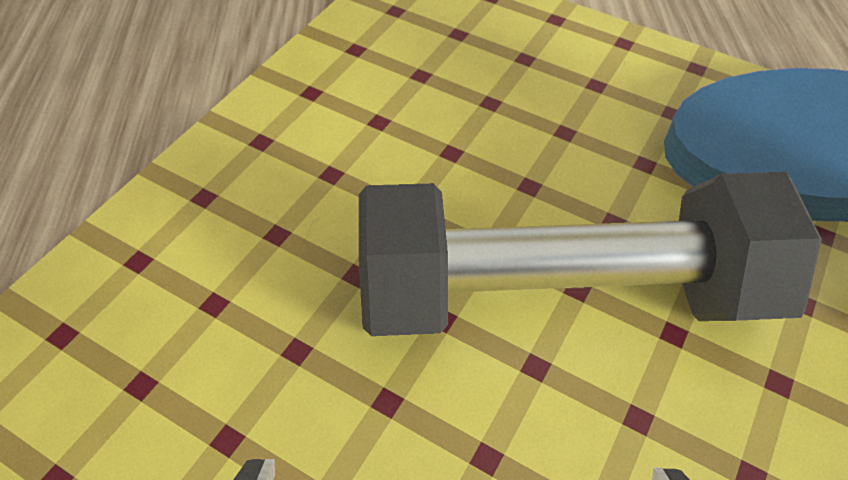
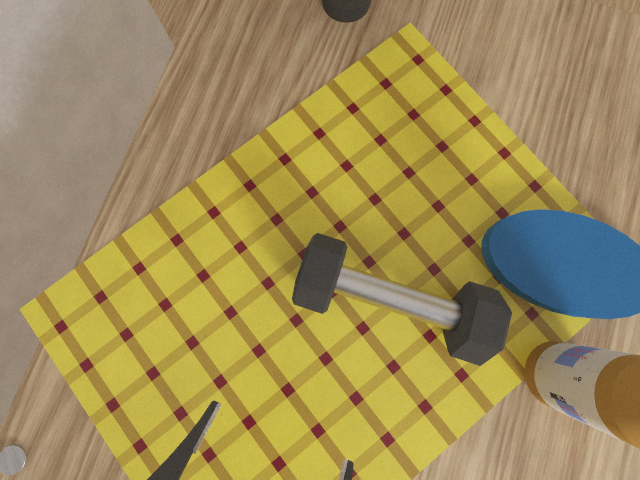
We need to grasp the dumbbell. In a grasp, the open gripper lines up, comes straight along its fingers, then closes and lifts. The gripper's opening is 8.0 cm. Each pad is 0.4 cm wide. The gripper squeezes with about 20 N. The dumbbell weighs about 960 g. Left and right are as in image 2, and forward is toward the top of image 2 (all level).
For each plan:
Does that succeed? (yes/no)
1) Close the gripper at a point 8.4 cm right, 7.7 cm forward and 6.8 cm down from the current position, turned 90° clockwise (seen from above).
yes
